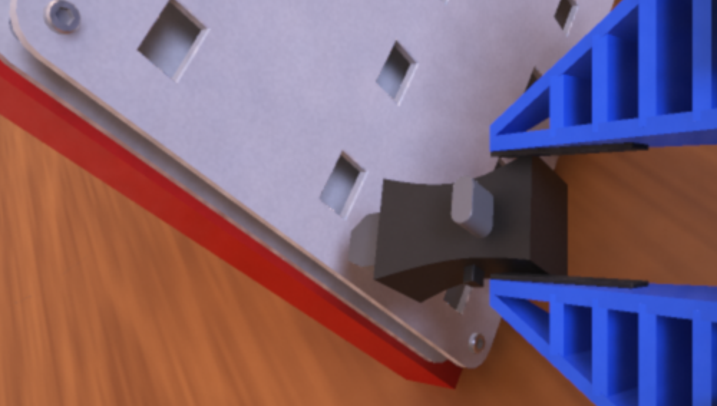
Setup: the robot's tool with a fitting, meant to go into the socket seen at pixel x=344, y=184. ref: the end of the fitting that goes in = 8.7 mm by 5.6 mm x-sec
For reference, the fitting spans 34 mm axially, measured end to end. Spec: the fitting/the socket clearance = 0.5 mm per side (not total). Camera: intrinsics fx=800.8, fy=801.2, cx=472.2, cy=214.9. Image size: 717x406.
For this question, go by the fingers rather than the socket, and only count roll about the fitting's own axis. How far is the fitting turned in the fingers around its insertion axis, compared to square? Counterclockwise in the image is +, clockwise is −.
-21°
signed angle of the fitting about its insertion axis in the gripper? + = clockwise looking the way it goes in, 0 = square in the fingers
+21°
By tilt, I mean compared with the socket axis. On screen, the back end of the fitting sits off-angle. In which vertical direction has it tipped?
Up
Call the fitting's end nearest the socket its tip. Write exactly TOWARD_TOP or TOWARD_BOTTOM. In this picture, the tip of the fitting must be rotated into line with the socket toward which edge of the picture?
TOWARD_TOP
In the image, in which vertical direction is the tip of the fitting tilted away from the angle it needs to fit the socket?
Down
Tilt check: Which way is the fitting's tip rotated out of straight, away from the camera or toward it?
The tip is rotated 11° toward the camera.
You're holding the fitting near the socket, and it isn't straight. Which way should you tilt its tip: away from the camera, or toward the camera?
away
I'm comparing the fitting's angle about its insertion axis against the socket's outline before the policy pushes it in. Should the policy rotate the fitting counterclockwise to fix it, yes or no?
No.
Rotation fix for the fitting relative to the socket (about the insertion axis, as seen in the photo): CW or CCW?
CW
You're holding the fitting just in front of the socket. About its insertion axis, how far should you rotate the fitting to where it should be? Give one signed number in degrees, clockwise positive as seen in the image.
+11°
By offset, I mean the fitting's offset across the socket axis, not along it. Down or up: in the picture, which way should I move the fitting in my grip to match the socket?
up
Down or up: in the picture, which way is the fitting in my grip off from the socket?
down
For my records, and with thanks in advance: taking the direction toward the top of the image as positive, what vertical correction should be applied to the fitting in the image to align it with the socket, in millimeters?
+11 mm
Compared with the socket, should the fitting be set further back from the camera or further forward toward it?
Further back
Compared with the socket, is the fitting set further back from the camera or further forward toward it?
Further forward
